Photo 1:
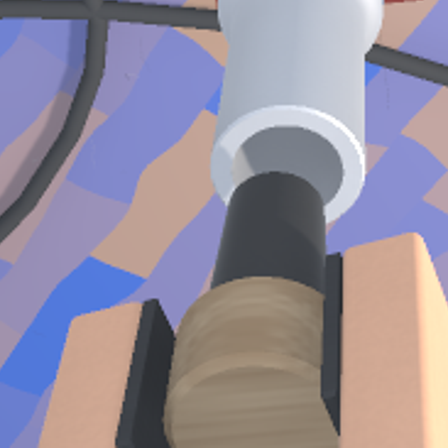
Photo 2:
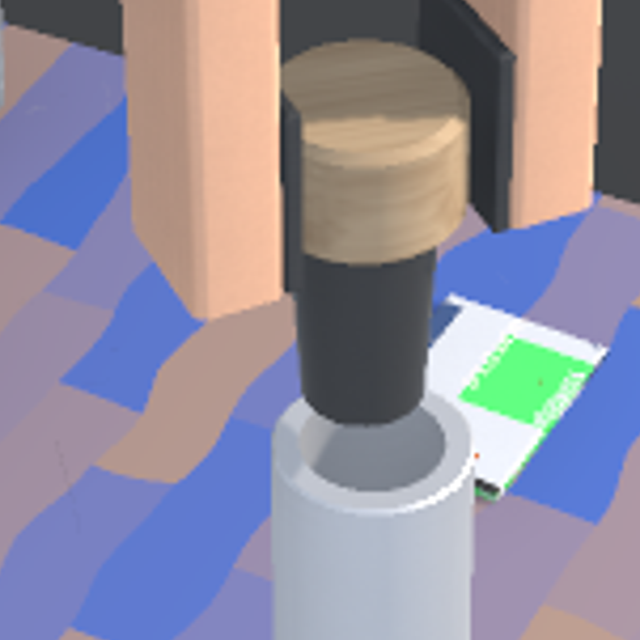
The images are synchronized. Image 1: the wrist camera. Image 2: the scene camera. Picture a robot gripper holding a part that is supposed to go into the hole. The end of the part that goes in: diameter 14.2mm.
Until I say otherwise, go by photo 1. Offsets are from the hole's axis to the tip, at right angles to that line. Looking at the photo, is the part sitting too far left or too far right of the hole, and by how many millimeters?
Too far left, 1.0 mm

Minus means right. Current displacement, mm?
1.0 mm
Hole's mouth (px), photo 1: [287, 171]
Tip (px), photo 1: [276, 211]
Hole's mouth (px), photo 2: [372, 442]
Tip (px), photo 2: [362, 385]
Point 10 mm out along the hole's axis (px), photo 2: [372, 366]
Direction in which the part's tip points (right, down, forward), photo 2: [0.05, 0.81, 0.58]
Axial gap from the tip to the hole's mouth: 7.8 mm
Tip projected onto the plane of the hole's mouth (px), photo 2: [362, 444]
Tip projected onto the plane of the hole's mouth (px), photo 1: [279, 173]
